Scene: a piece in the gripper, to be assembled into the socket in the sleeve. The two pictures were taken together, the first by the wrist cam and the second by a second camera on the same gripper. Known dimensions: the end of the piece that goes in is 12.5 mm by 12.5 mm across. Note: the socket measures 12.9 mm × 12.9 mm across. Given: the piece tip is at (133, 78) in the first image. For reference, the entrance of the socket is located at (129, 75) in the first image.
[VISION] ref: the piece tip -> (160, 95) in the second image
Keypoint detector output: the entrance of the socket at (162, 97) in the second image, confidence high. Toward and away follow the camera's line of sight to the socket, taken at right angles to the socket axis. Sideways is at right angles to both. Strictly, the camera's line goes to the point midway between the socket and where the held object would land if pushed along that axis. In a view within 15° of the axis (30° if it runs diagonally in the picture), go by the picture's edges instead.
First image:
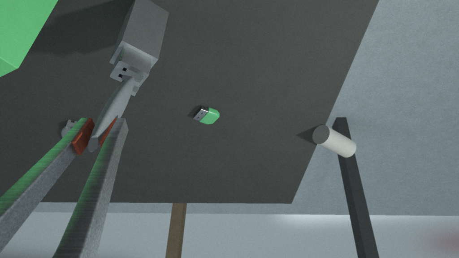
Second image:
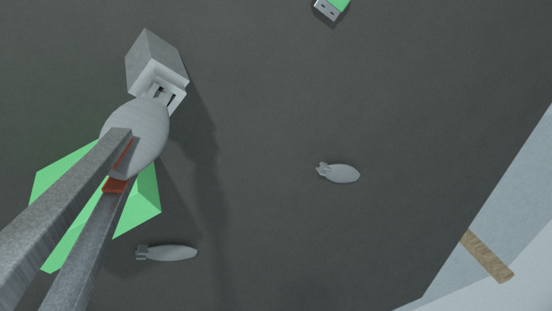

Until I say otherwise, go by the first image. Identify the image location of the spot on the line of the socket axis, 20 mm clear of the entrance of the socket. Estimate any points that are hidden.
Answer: (123, 96)
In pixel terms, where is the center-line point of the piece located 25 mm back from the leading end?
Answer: (122, 95)
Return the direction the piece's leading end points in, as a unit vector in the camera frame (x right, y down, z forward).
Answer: [0.00, -0.61, 0.79]
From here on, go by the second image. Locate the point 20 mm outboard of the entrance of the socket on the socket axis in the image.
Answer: (166, 114)
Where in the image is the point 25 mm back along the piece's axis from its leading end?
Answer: (147, 115)
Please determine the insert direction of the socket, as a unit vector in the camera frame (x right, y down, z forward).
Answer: [-0.36, -0.61, 0.70]
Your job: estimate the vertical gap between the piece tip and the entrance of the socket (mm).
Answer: 4.0
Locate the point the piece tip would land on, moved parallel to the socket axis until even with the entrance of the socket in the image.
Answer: (159, 92)
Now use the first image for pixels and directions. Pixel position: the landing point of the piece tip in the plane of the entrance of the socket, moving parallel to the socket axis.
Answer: (134, 74)
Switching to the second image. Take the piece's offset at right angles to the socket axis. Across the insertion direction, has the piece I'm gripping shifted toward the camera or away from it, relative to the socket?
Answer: It has shifted toward the camera.
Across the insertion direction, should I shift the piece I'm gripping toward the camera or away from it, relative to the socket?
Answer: I should shift it away from the camera.
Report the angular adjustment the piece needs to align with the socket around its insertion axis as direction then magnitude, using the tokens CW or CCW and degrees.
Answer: CW 10
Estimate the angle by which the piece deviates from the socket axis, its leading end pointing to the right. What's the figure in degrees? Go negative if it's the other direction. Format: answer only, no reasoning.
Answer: 21
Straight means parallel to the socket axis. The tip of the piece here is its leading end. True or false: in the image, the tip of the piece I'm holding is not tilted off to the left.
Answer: True
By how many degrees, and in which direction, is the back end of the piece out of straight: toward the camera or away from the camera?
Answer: 3°, toward the camera
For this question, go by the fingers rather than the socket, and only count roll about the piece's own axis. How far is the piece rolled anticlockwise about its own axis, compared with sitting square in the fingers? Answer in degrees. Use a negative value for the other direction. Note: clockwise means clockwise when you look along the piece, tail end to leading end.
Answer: -29
